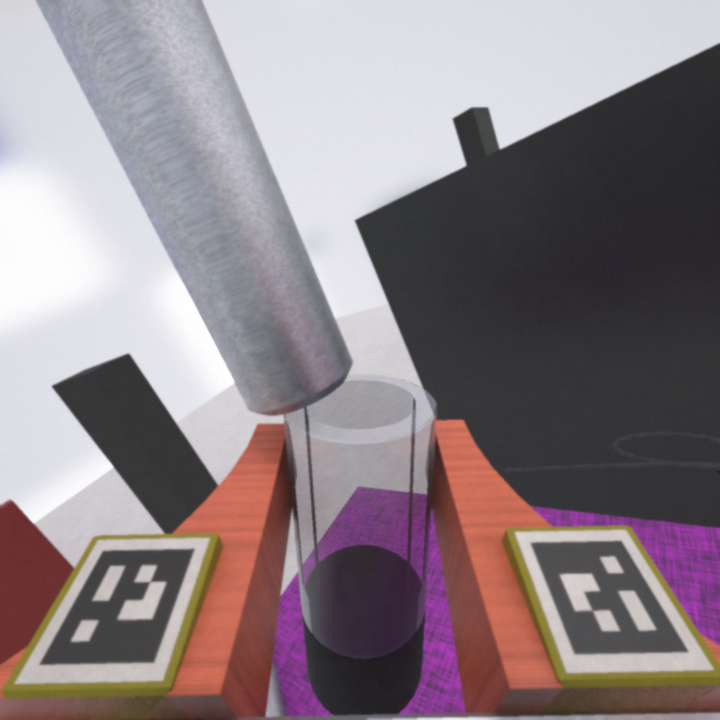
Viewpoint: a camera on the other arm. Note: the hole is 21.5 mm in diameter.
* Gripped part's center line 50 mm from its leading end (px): (168, 99)
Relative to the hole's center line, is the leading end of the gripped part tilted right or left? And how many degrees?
Right, 20.3 degrees
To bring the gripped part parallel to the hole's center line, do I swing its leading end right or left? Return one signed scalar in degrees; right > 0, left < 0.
-20.3
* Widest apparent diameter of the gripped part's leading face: 92 px
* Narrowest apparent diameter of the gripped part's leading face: 25 px
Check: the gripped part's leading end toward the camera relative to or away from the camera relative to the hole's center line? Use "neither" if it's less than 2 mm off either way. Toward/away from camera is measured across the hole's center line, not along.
neither
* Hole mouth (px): (360, 401)
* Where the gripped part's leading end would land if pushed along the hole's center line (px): (306, 407)
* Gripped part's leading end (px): (305, 391)
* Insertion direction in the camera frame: [0.02, 0.94, 0.33]
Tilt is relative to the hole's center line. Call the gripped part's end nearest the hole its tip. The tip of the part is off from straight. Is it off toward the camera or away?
toward
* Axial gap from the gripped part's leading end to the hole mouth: 3 mm
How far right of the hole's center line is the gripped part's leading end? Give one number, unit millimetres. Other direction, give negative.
-10
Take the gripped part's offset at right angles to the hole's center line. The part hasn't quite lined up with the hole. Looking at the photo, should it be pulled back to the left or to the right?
It should be pulled back to the right.
